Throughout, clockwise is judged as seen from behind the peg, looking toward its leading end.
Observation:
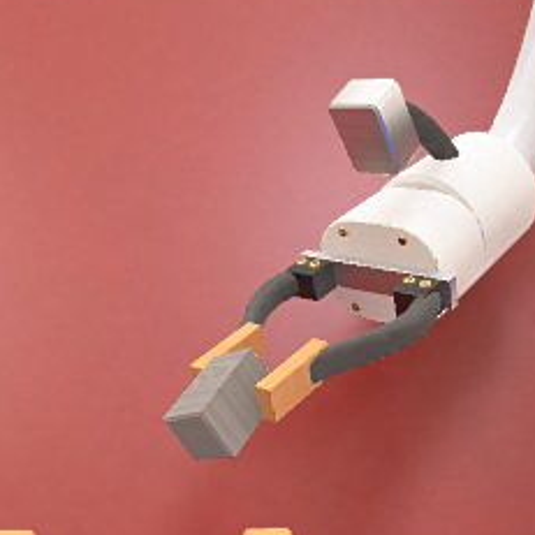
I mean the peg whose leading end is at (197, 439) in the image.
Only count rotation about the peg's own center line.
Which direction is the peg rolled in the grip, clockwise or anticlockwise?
Clockwise
